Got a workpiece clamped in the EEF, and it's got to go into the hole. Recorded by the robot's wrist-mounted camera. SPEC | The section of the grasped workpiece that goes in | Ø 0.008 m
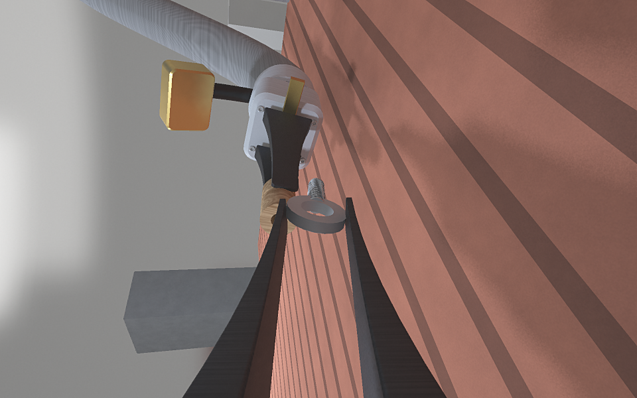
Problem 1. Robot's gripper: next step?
Swing the workpiece's rear end 5° to the right and 6° away from the viewer, pivoting on its leading end. Move the workpiece 20.5 mm to the left and 18.3 mm away from the viewer. Then push it straight in.

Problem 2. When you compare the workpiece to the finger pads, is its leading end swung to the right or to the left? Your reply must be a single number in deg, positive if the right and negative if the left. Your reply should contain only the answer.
0
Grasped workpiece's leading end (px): [316, 185]
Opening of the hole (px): [278, 220]
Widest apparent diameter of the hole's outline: 16 px
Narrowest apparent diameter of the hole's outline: 13 px
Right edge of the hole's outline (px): [286, 219]
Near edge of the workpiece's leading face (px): [315, 177]
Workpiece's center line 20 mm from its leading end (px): [316, 200]
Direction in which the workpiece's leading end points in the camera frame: [0.00, -0.38, 0.93]
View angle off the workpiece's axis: 20°
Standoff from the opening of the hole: 0.6 mm
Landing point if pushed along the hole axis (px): [316, 184]
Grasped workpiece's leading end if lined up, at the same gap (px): [278, 221]
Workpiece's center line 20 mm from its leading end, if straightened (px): [320, 205]
